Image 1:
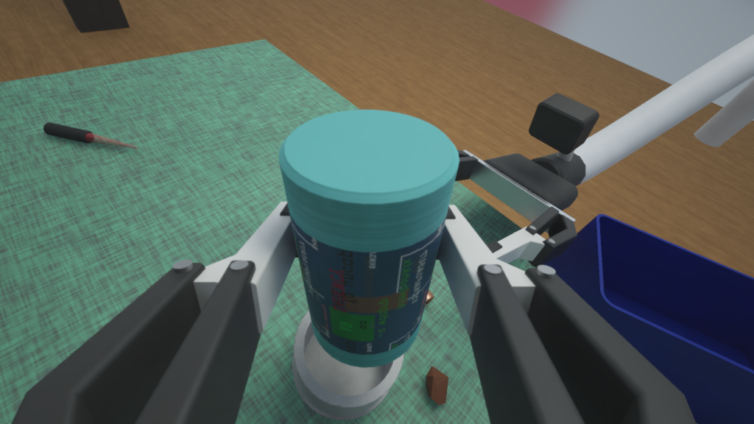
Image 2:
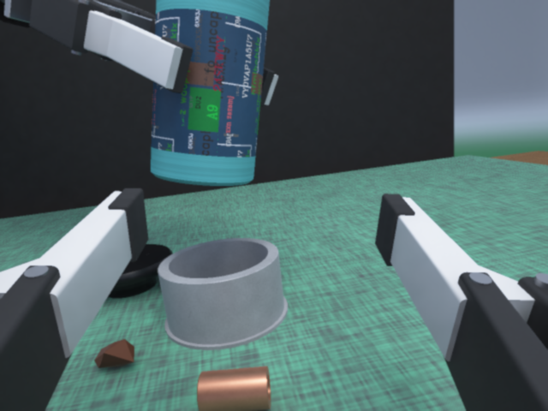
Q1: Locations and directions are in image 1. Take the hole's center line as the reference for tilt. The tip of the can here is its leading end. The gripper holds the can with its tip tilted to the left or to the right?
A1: The tip is tilted to the right.
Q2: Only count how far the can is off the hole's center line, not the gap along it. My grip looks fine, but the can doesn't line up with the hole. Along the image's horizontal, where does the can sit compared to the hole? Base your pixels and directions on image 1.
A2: To the right of it.
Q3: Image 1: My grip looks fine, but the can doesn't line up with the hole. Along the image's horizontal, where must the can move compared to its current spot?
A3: To the left of it.
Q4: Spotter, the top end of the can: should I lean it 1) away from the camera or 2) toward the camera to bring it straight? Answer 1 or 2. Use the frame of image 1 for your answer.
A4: 2
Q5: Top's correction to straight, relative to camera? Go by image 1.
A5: 6° toward the camera.
